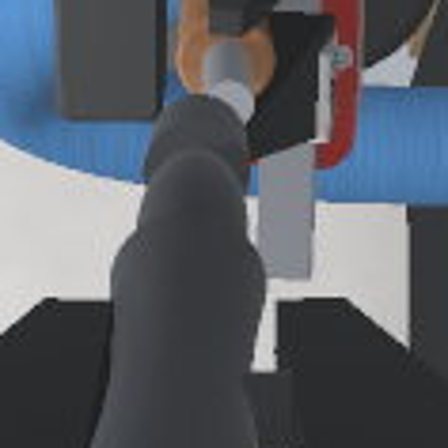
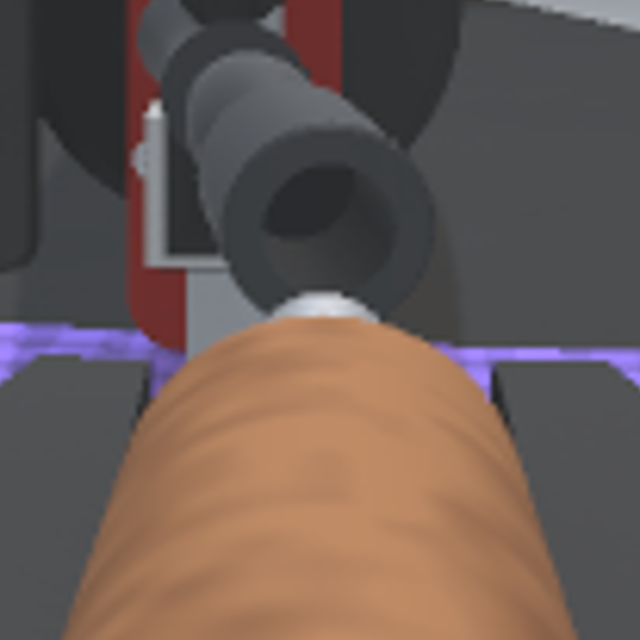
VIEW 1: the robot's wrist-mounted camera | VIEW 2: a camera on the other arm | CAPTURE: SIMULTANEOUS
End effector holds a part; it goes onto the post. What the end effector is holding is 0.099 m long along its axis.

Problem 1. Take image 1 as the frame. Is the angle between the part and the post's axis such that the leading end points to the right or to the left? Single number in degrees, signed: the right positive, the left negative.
0
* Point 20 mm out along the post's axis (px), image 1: (233, 159)
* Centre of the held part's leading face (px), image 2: (329, 230)
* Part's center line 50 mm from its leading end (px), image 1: (189, 268)
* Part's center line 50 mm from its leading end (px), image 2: (240, 102)
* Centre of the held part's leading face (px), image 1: (199, 139)
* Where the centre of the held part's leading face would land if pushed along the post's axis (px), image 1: (199, 107)
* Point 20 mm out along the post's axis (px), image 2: (323, 273)
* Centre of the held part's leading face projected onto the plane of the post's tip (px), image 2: (330, 281)
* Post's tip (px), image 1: (229, 105)
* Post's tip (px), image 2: (322, 362)
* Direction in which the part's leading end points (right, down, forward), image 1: [0.00, -0.06, 1.00]

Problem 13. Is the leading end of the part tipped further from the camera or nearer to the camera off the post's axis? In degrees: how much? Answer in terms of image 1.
Further, 8°

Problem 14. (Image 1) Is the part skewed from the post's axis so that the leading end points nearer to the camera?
No
